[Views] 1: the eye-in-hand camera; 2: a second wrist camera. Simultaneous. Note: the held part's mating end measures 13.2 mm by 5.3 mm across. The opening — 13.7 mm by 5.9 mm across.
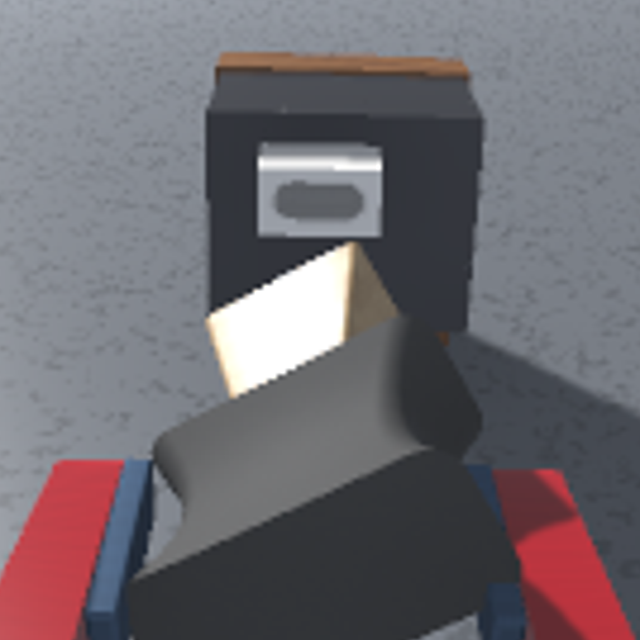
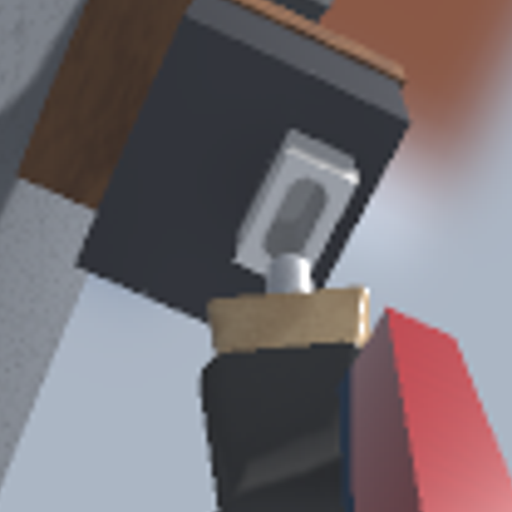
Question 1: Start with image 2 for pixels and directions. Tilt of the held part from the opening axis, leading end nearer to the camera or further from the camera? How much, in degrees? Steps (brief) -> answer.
If it were straight, the held part would be seen about 24° from end-on
It's seen about 25° from end-on
Its tail end leans 25 - 24 = 1° further from the camera, so its leading end points nearer to the camera
Final answer: 1° nearer
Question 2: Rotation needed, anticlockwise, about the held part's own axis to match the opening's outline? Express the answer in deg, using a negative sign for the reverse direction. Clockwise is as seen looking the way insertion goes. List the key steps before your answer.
Across its leading end, its midline runs from (271, 303) to (311, 299)
Matched to the opening, that would run from (273, 293) to (309, 309)
So it's rolled about 31° anticlockwise
Final answer: -31
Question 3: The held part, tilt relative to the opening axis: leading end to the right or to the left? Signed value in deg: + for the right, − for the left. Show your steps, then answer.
Leading end at (291, 301)
30 mm back along its center line: (297, 430)
If it were straight, that would be at (286, 425)
The difference has a component of 11.6 px to the right
At about 10.06 px/mm, that's 11.6 / 10.06 = 1.2 mm
Its tail end leans asin(1.2 / 30) = 2° that way, so its leading end points to the left
Final answer: -2
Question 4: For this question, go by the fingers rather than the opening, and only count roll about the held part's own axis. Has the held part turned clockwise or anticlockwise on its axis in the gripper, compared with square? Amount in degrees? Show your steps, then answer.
Across its leading end, its midline runs from (271, 303) to (311, 299)
Square in the fingers, that would run from (273, 293) to (309, 309)
So it's rolled about 31° anticlockwise
Final answer: 31° anticlockwise
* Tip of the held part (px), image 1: (316, 279)
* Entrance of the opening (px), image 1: (318, 203)
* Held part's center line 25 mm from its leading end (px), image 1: (316, 366)
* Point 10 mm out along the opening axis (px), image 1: (318, 227)
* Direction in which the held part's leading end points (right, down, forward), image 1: [-0.04, -0.40, 0.92]
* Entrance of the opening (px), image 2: (295, 223)
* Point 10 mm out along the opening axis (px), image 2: (293, 248)
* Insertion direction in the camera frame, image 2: [-0.04, -0.43, 0.90]
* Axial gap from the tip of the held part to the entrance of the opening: 28.4 mm
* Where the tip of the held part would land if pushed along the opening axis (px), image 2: (295, 222)
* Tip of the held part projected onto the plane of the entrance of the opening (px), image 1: (317, 203)
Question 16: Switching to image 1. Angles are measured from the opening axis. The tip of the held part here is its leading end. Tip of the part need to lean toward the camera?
Yes
